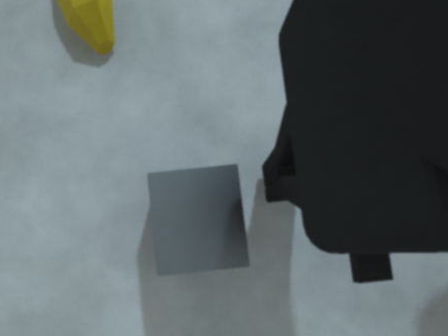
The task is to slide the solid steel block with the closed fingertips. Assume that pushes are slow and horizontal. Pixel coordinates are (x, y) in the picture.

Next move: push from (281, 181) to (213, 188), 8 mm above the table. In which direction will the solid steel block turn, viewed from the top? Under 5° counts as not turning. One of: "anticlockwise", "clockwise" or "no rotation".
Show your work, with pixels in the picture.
In the picture, it goes mostly left.
The center of mass is at (196, 223).
The push's line passes above the center of mass.
Pushing left, above the center of mass, turns it counterclockwise.
Answer: anticlockwise
